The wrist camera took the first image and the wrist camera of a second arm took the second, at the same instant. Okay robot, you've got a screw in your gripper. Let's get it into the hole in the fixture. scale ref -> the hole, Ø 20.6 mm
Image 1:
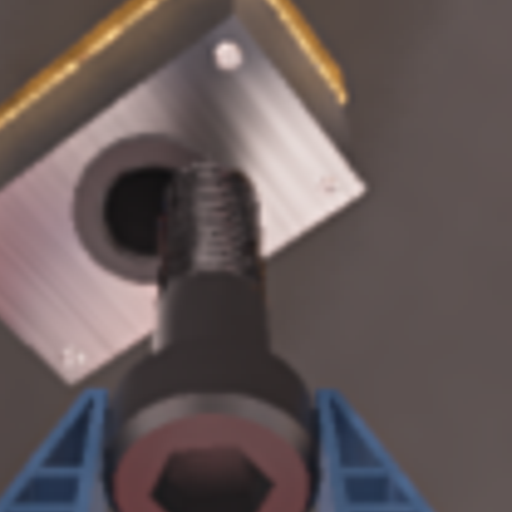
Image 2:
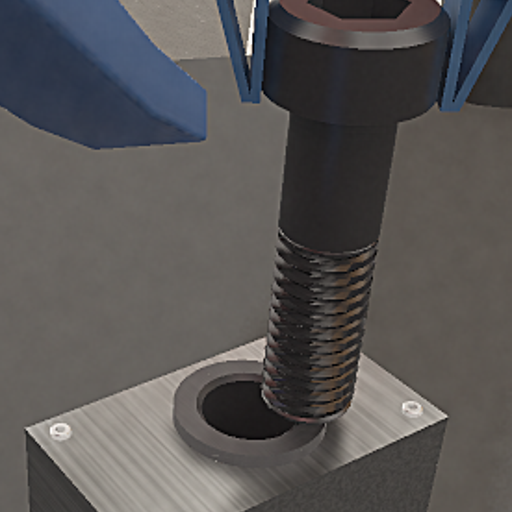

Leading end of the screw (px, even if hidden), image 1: [211, 204]
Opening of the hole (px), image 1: [152, 215]
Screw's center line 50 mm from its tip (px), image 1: [211, 343]
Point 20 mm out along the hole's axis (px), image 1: [148, 263]
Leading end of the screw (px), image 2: [306, 396]
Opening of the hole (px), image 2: [250, 405]
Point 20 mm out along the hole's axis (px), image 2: [257, 328]
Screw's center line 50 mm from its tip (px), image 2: [333, 192]
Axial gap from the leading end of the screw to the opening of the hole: 0.8 mm
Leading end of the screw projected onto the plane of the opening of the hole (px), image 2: [305, 399]
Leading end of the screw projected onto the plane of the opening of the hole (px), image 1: [211, 202]
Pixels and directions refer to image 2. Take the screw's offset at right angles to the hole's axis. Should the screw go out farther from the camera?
No
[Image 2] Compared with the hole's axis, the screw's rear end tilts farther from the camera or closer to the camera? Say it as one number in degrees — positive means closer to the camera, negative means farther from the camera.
1
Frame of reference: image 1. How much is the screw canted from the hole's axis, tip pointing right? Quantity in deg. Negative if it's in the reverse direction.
0
